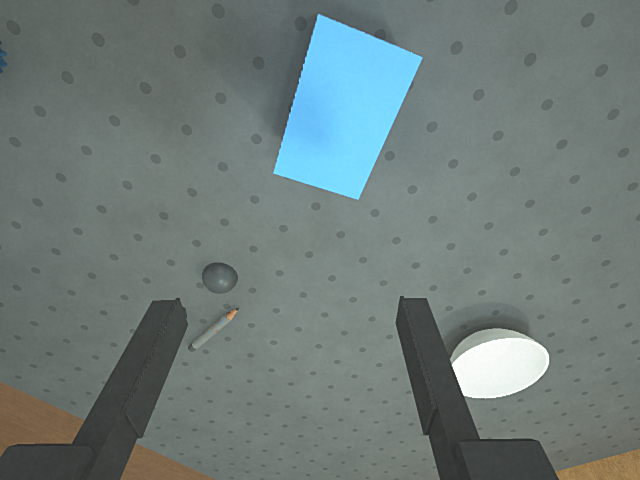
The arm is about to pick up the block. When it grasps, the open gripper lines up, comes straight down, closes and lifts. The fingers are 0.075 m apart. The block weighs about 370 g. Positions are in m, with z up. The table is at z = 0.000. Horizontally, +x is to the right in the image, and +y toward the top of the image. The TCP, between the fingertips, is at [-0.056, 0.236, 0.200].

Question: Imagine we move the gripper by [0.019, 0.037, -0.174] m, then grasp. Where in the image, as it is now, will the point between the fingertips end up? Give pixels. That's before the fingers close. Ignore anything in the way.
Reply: [329, 95]

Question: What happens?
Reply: A finger hits the block on the way in.
